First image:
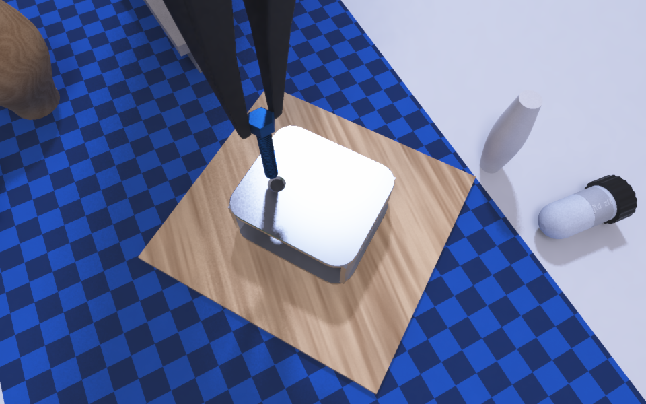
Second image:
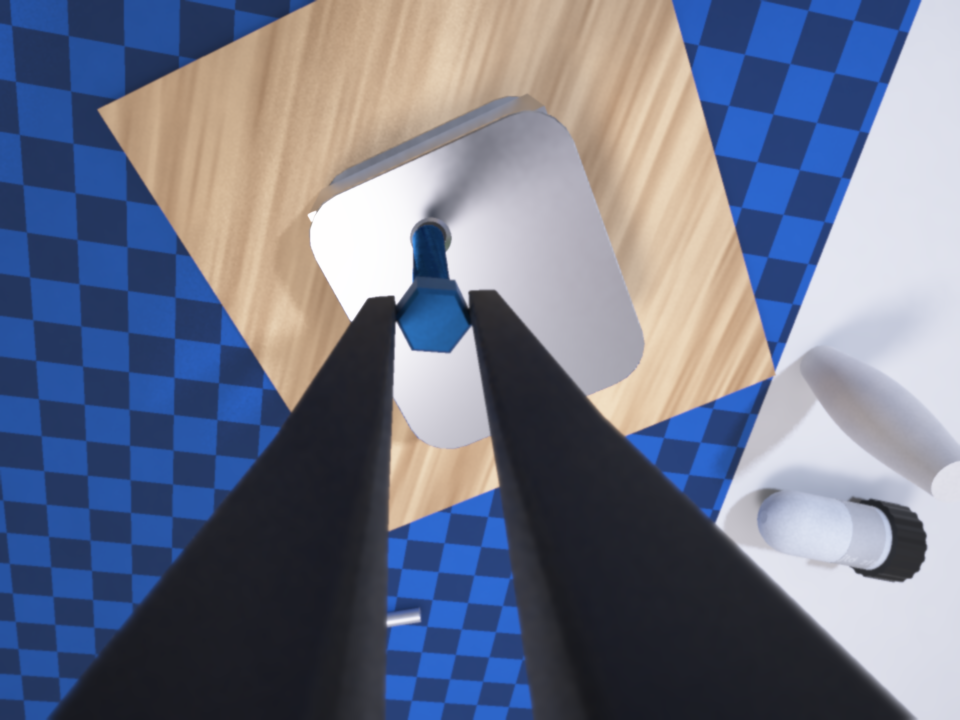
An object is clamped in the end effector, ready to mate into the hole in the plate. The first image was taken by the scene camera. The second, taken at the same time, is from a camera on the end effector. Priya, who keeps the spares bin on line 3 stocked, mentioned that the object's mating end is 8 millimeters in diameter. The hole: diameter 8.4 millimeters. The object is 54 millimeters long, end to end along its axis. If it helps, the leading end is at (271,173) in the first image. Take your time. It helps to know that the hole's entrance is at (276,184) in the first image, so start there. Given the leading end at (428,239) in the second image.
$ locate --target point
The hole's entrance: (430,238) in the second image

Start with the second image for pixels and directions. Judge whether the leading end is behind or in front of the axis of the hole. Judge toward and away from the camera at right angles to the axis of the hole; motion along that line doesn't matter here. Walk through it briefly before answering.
The second image: leading end at (428,239), hole at (430,238)
The first image: leading end at (271,173), hole at (276,184)
Let g be the gap along the axis, d the offset away from the second image's camera, and s the offset to the right in the second image
s ≈ -0.7 mm
In the second image it looks 0.3 mm out along the axis: 0.28 g + 0.96 d + 0.01 s = 0.3
In the first image it looks 6.5 mm out along the axis: 0.48 g - 0.77 d + 0.42 s = 6.5
Solving: g = 10.0 mm, d = -2.6 mm
=> in front
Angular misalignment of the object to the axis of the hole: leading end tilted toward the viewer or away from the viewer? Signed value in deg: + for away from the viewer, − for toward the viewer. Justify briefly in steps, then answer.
If it were straight, the object would be seen about 16° from end-on
It's seen about 16° from end-on
Its rear end leans 16 - 16 = 0°
=> 0
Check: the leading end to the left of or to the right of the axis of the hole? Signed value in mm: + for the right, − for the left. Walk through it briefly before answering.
Leading end at (428,239), hole at (430,238)
Gap along the axis ≈ 10.0 mm
Pushed straight in, it lands at (427,228)
Its miss has a component of 2.6 px to the left
Scale that way ≈ 3.84 px/mm
Offset = 2.6 / 3.84 = 0.7 mm
=> -0.7
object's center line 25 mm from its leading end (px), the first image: (266,150)
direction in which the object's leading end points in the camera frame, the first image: [0.00, 0.44, 0.90]
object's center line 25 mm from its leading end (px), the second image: (430,272)
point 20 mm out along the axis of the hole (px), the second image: (432,262)
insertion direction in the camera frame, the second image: [-0.07, -0.42, 0.90]
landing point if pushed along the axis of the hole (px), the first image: (273,181)
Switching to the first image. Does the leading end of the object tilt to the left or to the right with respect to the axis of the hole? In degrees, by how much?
0°
